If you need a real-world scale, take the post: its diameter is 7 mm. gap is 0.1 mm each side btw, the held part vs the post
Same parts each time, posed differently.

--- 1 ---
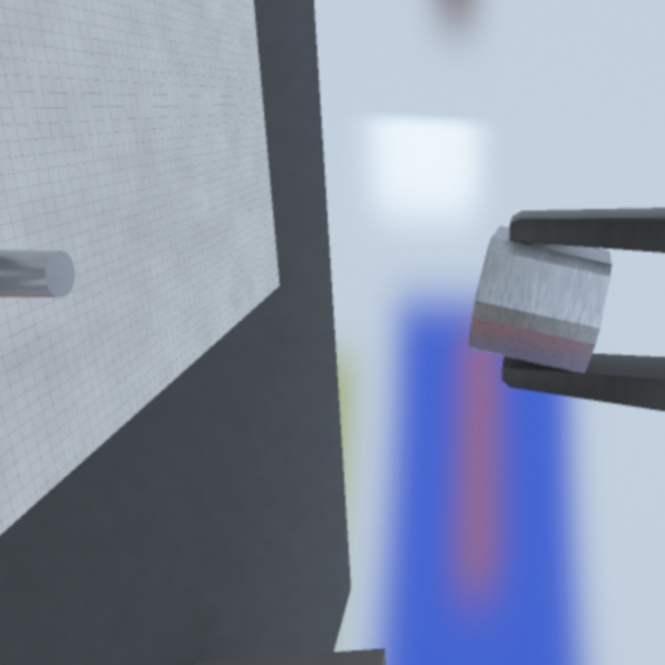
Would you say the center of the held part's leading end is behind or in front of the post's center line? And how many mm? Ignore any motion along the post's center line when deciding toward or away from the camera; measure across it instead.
0 mm
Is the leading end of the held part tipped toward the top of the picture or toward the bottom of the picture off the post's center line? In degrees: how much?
Up, 12°
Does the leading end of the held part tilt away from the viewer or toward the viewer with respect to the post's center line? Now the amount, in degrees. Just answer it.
Away, 11°
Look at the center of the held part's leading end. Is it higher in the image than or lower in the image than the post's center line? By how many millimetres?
Lower, 1 mm
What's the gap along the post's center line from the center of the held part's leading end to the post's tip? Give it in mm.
62 mm

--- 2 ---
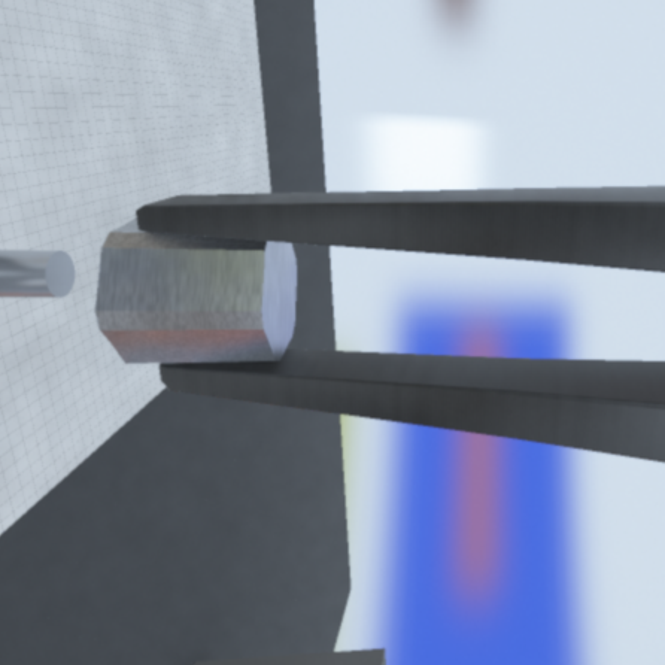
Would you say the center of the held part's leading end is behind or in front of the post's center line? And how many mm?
In front, 2 mm
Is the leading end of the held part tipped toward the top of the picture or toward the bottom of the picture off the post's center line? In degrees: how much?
0°
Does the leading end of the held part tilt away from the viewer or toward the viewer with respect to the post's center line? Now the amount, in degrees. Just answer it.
0°
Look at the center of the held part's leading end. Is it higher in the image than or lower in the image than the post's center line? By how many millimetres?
Lower, 2 mm
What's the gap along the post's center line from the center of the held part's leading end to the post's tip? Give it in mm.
11 mm

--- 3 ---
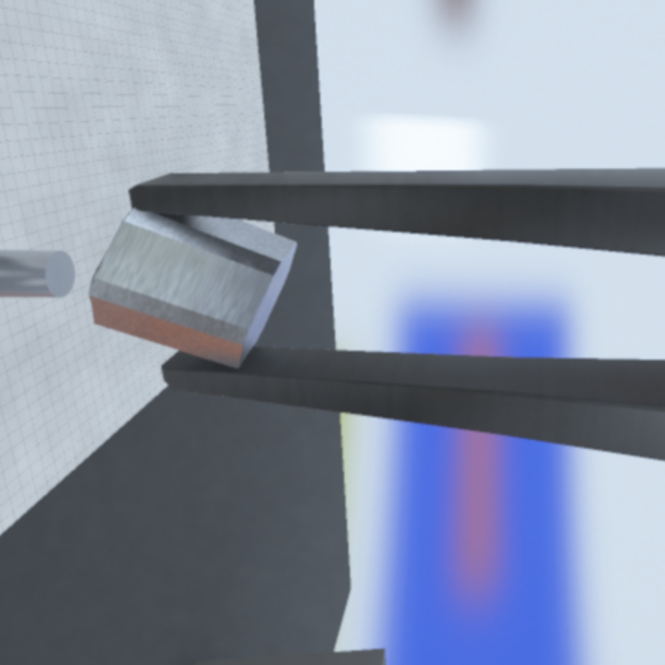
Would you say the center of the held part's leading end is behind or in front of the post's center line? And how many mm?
0 mm
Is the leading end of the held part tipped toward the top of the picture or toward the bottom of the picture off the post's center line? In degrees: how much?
Up, 22°
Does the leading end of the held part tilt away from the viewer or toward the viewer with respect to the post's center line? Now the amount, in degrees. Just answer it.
Toward, 7°
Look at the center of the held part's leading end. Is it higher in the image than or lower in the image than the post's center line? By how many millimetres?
Higher, 3 mm
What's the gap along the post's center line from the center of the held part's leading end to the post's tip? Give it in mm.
9 mm

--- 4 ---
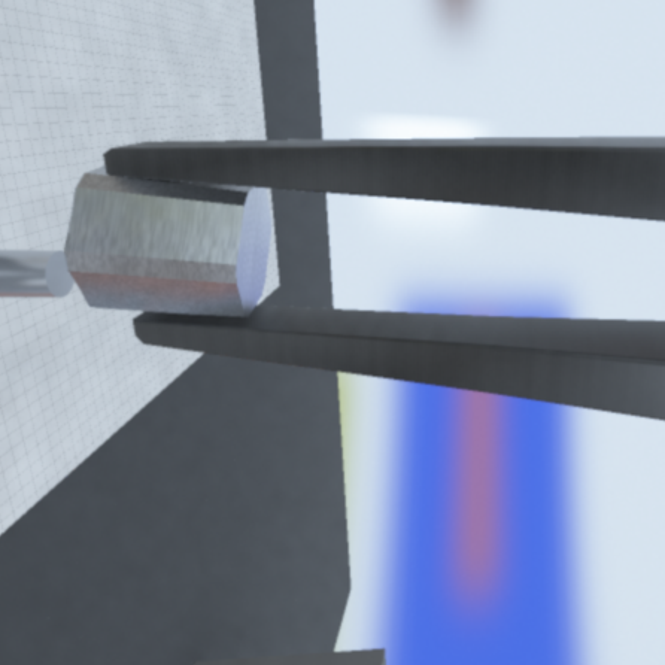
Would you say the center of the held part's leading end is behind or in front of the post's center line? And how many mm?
In front, 2 mm
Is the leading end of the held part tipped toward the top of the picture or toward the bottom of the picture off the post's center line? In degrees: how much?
Up, 5°
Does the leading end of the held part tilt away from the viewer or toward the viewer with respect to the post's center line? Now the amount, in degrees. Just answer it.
Toward, 3°
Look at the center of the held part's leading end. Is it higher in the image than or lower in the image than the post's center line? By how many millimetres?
Higher, 6 mm
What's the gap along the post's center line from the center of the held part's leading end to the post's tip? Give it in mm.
7 mm

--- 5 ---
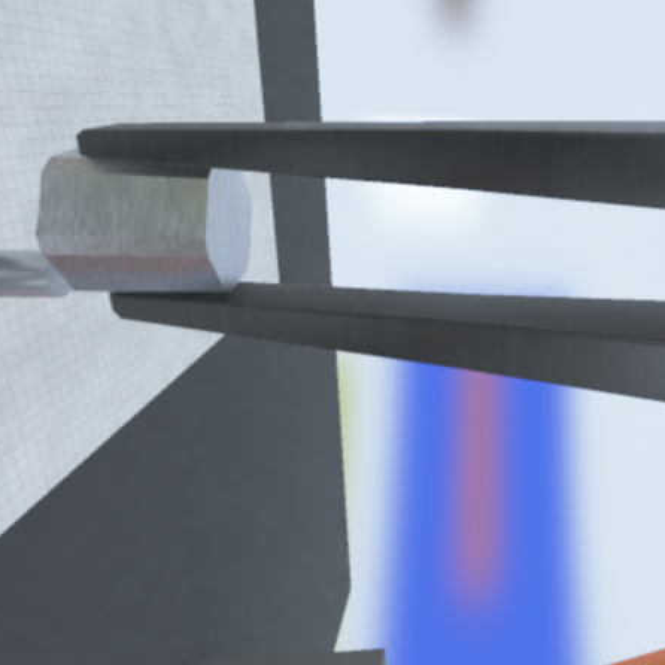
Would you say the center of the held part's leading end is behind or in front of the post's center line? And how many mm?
0 mm
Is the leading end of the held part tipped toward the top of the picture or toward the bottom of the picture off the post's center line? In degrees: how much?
0°
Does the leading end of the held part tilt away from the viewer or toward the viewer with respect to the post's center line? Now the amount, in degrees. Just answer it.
0°
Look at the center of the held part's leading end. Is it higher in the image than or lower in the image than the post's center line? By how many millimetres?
Higher, 8 mm
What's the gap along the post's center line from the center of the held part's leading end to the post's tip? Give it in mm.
3 mm

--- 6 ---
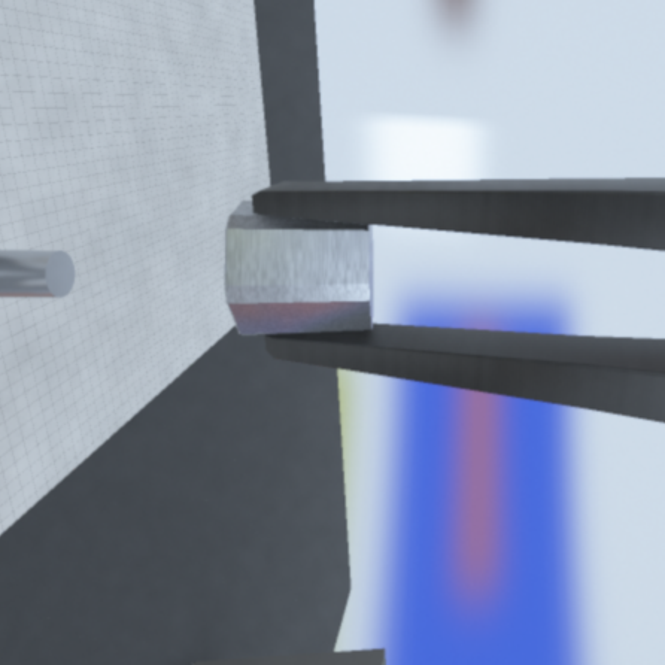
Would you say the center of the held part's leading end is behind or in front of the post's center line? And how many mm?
Behind, 3 mm
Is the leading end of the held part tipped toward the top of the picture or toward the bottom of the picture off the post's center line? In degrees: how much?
Down, 1°
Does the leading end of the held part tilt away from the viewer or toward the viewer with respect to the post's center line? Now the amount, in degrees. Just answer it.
Toward, 3°
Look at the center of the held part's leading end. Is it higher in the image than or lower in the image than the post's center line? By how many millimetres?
Higher, 1 mm
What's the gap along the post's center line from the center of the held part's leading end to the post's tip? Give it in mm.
23 mm

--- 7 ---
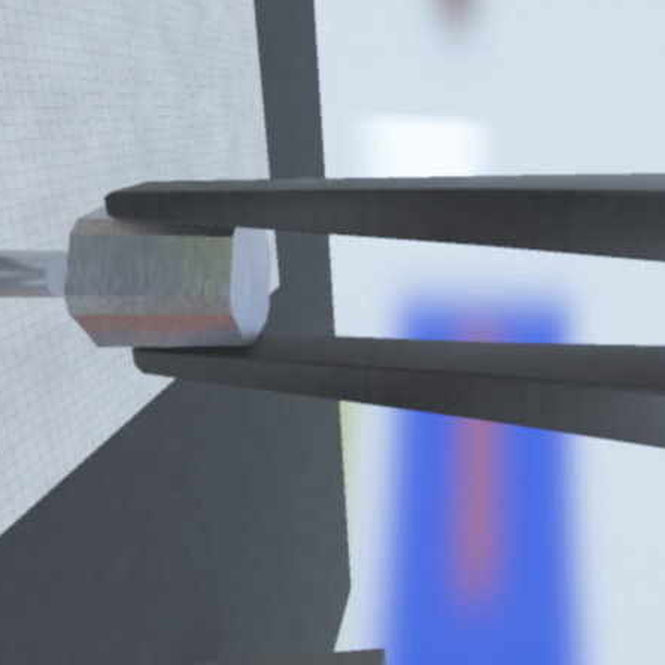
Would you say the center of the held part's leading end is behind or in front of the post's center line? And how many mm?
0 mm
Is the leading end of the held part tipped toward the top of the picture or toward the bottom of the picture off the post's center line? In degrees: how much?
0°
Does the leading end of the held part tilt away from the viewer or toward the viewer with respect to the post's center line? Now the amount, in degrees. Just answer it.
0°
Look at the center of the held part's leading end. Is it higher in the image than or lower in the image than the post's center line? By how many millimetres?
0 mm
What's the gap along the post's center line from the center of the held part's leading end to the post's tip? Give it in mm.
6 mm

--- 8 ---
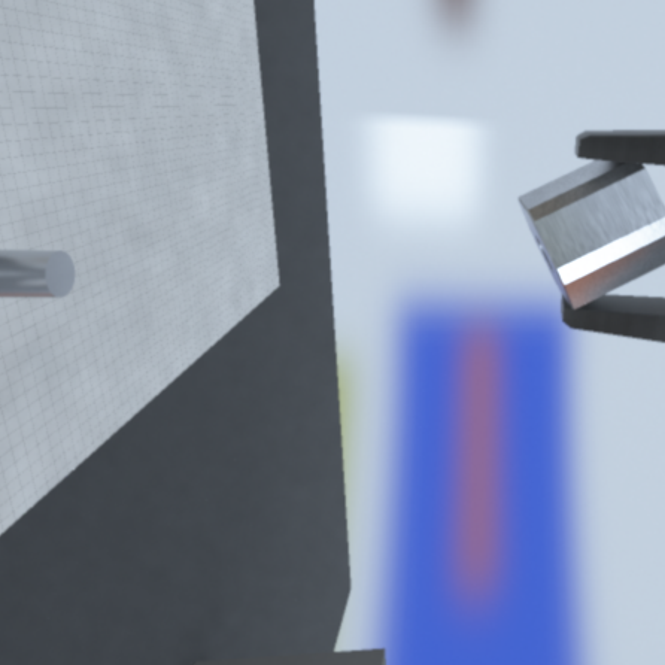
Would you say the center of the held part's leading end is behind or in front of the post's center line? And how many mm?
In front, 1 mm
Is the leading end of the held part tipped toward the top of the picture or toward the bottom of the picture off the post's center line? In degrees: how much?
Down, 27°
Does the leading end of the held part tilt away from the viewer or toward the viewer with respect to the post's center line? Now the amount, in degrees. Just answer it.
Away, 9°
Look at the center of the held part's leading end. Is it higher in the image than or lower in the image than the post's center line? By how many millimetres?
Higher, 4 mm
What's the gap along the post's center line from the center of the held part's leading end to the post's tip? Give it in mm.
73 mm
